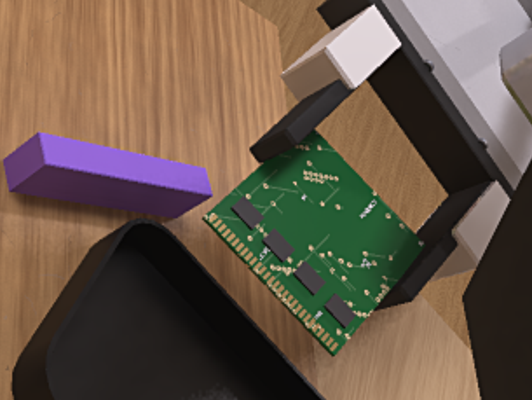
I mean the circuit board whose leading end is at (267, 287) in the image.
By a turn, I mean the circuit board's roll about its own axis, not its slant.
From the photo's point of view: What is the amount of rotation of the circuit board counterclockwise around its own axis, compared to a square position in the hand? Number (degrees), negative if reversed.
12
